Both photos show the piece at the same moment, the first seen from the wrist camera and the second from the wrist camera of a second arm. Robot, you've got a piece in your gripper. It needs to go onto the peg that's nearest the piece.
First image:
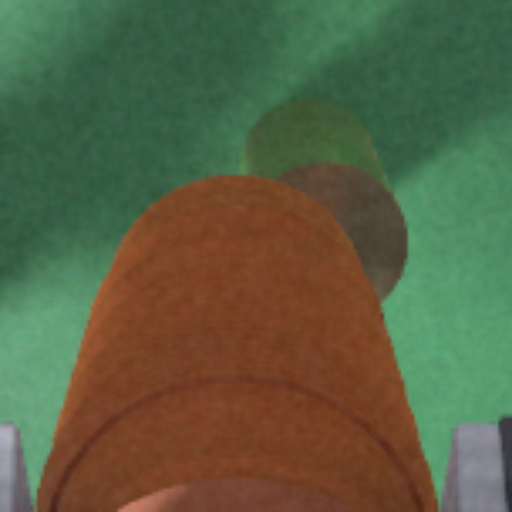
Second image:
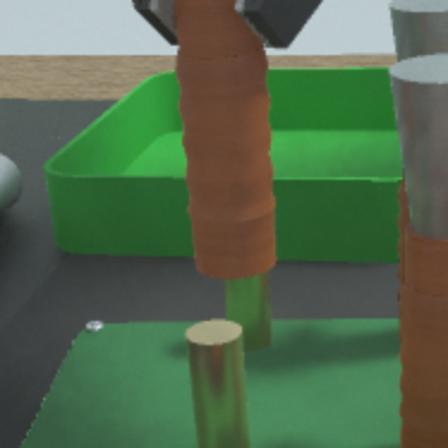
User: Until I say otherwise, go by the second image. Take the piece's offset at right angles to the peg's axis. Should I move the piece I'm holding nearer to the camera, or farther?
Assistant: I should move it farther.
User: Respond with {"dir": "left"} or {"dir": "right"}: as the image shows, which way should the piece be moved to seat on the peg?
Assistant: {"dir": "left"}
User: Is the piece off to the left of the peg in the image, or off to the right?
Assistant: It's off to the right.
